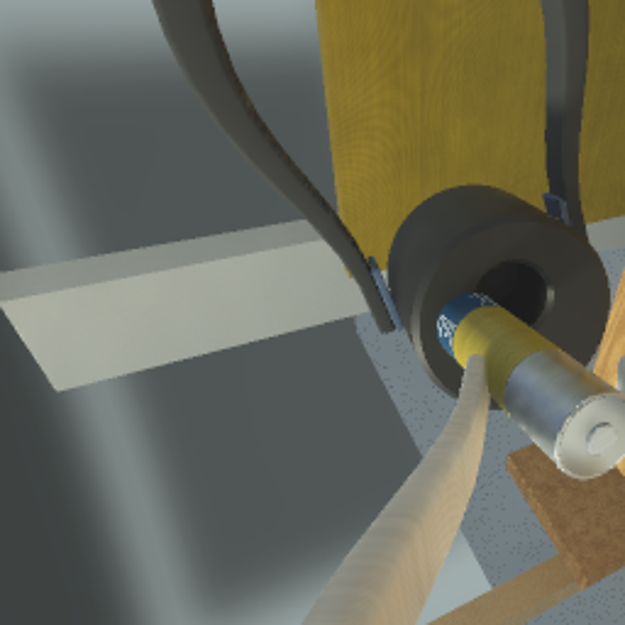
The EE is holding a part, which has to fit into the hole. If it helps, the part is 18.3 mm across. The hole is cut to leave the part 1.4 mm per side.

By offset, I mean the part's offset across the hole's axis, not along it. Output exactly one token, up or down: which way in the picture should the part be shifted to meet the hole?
up

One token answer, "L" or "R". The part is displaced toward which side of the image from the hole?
L

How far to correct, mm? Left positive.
-13.7 mm

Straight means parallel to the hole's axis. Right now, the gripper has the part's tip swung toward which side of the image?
Left

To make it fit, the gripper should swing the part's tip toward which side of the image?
Right

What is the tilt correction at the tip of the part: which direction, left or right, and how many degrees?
Right, 7°
